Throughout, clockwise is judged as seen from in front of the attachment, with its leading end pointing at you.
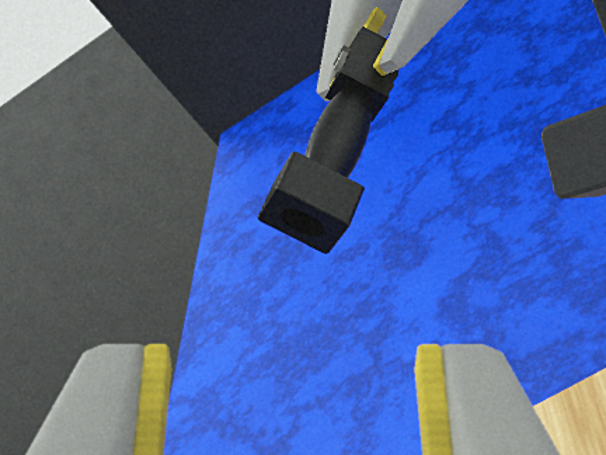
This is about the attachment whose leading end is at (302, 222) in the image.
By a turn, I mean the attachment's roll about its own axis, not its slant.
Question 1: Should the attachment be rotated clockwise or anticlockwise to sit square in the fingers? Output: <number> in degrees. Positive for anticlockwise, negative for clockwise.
-24

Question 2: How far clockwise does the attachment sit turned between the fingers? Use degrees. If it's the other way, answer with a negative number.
-24

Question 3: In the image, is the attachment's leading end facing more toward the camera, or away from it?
Toward
